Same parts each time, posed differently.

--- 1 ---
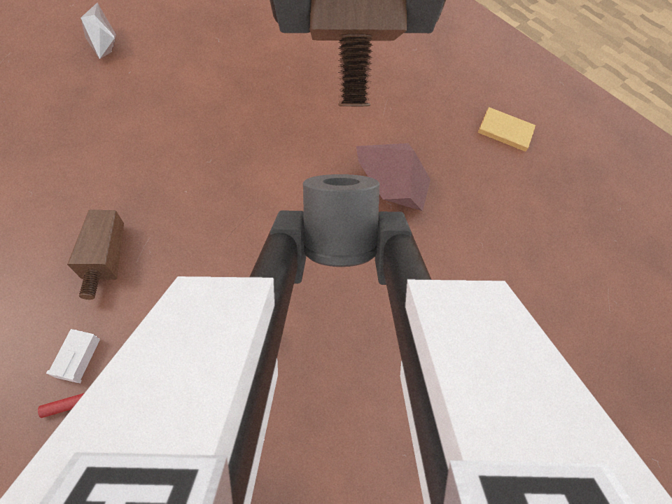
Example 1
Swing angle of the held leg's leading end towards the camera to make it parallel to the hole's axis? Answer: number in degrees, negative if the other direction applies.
-1
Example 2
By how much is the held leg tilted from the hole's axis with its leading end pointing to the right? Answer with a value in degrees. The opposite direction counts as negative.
0
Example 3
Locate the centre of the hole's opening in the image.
(341, 181)
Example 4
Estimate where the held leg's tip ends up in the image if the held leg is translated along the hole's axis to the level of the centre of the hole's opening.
(352, 180)

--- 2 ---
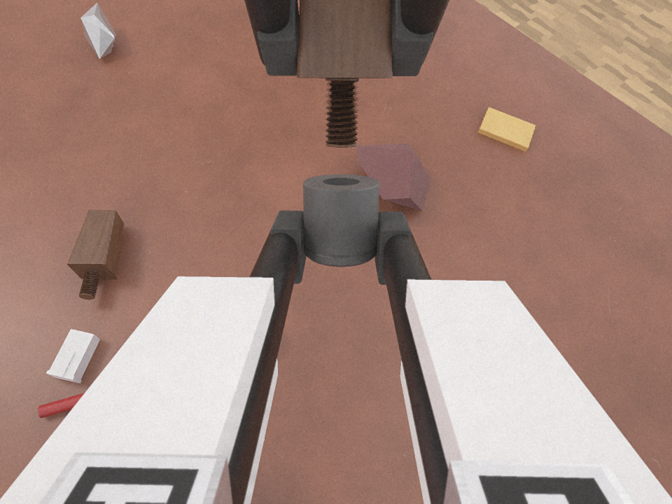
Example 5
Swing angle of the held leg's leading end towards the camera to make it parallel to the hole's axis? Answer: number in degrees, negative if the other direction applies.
0
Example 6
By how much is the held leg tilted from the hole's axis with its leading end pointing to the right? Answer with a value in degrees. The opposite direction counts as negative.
0
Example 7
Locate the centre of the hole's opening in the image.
(341, 181)
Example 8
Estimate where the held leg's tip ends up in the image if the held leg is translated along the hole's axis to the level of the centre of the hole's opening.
(341, 181)

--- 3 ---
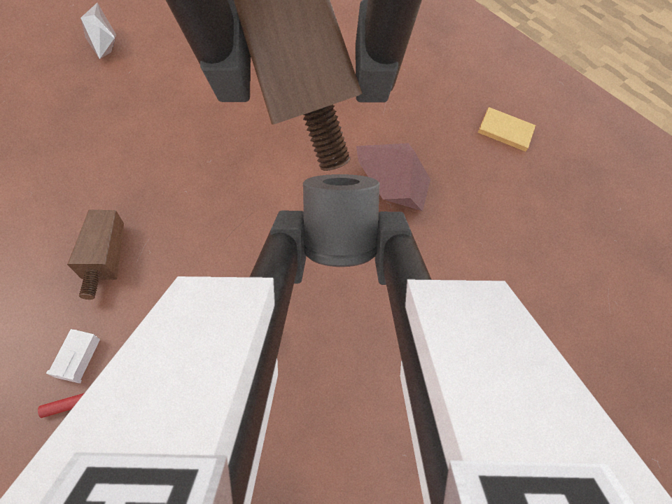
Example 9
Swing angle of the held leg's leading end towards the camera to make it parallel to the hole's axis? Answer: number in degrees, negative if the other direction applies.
7
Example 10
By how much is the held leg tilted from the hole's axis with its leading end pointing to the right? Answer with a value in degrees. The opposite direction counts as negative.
18
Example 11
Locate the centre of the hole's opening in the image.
(341, 181)
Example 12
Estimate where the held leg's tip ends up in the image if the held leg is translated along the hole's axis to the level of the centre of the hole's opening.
(335, 182)
